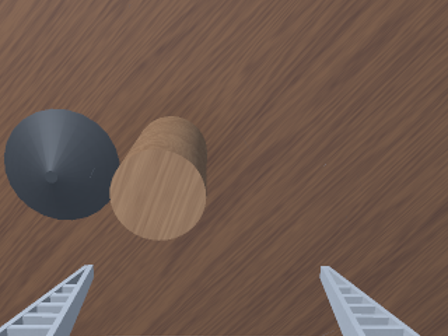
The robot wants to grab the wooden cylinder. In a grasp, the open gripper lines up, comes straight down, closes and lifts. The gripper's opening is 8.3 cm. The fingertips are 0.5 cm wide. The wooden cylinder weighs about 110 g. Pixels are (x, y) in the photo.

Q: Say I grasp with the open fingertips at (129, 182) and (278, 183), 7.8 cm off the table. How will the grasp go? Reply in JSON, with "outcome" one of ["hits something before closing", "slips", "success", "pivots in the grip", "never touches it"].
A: {"outcome": "hits something before closing"}
